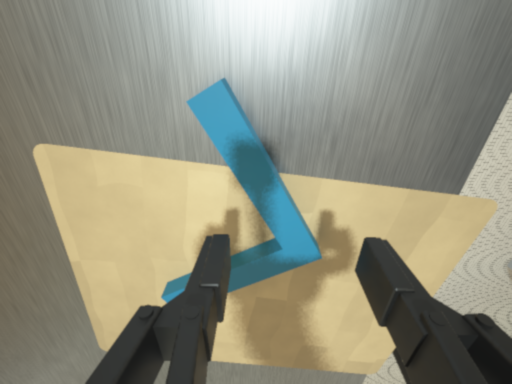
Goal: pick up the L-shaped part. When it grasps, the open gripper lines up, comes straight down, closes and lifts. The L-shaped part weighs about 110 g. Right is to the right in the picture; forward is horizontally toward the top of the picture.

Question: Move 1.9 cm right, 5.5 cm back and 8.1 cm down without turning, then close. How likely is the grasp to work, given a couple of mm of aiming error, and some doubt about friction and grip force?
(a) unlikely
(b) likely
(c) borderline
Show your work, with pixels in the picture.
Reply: Open fingertips: (264, 234) and (335, 236)
Their height above the table: -0.7 cm
Way in: a finger hits the L-shaped part at (255, 259).
Answer: a

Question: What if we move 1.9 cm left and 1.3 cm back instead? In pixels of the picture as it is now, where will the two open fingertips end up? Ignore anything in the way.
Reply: (195, 269) and (316, 272)

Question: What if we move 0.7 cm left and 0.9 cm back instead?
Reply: (218, 263) and (342, 266)
